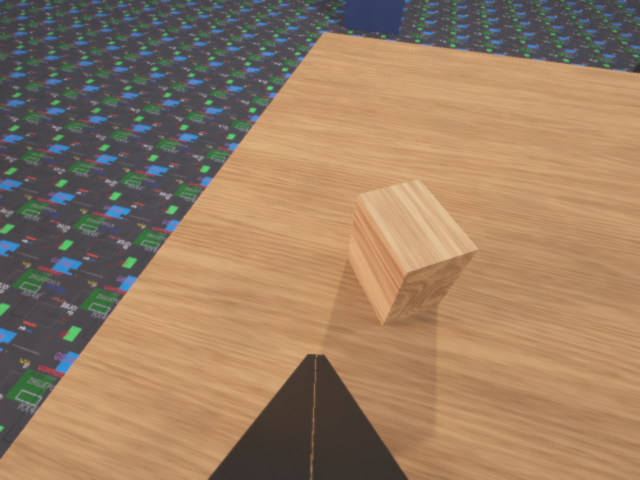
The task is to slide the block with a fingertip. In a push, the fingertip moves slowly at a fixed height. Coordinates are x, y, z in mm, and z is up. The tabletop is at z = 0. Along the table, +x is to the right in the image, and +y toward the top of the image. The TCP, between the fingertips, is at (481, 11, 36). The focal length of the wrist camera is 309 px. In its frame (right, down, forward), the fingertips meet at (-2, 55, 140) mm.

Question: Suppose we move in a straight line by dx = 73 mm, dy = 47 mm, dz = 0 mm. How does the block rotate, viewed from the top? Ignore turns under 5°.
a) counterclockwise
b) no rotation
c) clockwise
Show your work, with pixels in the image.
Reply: The push goes from (315, 361) to (449, 274).
In the image, it goes mostly right.
The center of mass is at (400, 254). Projected to the push's height, it's at (402, 249).
The push's line passes below the center of mass.
Pushing right, below the center of mass, turns it counterclockwise.
Answer: a

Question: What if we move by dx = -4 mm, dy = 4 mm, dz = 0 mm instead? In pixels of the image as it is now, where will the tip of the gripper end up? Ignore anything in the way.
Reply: (306, 351)

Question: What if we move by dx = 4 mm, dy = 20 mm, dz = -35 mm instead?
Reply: (321, 344)

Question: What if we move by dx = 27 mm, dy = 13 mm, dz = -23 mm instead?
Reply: (364, 350)

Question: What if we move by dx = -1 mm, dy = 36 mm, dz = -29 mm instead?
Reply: (313, 314)

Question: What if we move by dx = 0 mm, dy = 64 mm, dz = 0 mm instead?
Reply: (316, 248)

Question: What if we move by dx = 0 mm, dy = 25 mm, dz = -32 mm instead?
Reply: (315, 335)
